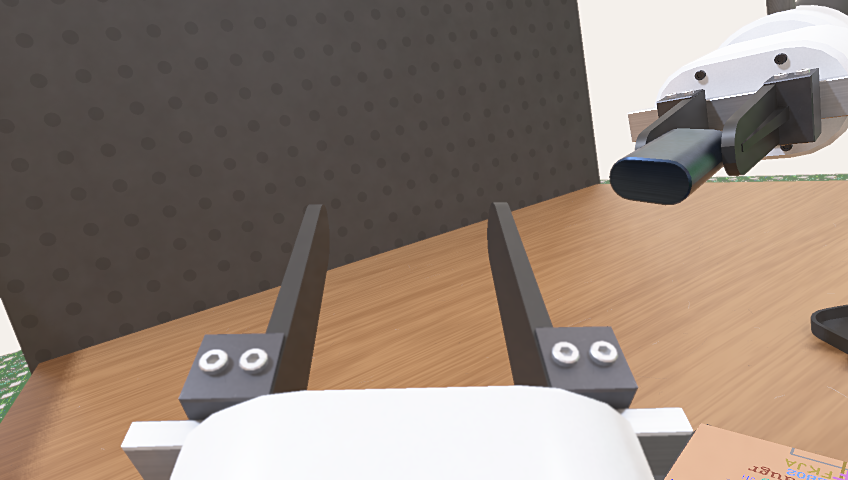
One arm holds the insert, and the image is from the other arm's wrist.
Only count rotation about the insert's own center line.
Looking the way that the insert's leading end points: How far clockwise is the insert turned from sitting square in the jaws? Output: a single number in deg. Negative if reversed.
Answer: -10

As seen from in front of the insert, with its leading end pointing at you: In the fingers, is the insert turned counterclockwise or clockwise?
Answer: Clockwise

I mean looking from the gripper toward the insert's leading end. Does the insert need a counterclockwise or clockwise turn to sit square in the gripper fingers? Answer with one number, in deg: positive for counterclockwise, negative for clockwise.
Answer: -10

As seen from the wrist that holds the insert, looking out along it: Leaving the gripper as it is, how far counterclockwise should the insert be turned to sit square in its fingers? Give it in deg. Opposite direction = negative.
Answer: -10
